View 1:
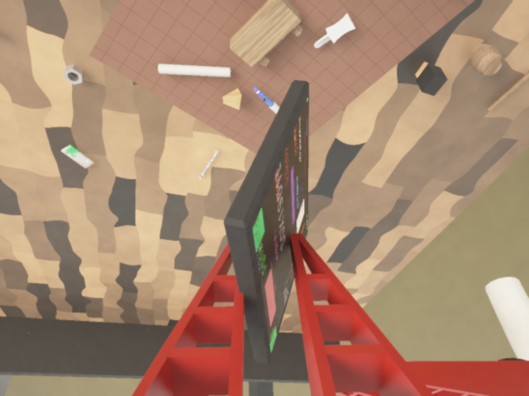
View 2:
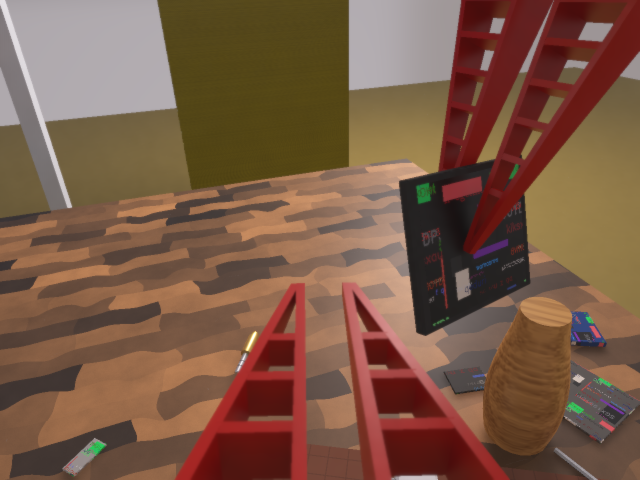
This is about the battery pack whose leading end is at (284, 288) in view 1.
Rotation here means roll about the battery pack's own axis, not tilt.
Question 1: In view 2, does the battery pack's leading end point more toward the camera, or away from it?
toward
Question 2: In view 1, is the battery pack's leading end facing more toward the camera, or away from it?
away
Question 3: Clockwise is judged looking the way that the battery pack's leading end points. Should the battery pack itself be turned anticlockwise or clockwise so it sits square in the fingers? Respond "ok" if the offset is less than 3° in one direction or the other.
anticlockwise
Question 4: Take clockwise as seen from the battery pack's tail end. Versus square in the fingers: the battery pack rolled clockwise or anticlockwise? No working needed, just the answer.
clockwise
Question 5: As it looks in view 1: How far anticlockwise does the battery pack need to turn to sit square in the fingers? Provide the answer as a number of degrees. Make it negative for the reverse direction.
19
